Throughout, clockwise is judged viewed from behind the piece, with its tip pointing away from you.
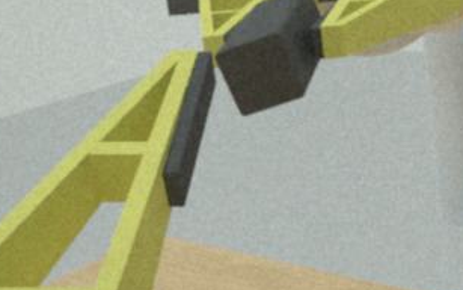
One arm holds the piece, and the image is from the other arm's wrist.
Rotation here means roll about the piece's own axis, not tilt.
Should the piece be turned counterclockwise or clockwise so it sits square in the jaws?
counterclockwise
